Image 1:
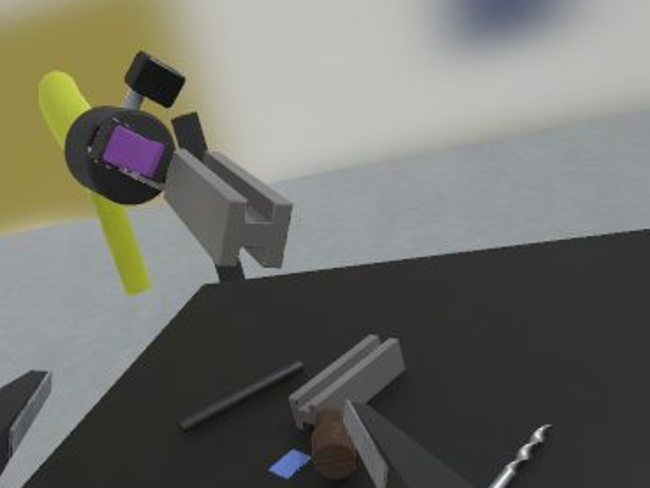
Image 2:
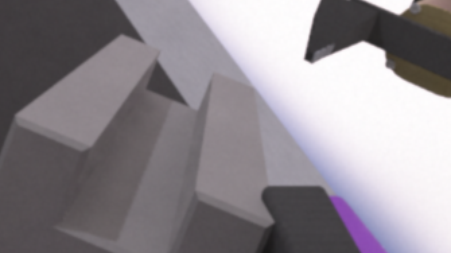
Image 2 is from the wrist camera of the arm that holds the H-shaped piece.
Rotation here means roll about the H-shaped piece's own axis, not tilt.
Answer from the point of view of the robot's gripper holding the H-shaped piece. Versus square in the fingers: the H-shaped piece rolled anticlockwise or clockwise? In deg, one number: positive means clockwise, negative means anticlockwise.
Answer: 21
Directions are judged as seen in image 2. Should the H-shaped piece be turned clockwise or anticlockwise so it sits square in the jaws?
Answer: Anticlockwise
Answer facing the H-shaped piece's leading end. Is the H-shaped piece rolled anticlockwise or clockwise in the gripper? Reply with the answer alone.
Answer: Anticlockwise
